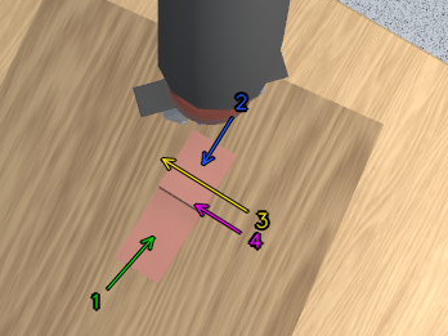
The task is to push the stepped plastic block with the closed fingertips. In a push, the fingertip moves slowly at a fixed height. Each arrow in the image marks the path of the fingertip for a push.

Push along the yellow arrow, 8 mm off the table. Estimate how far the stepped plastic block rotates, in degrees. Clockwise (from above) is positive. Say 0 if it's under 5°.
-50
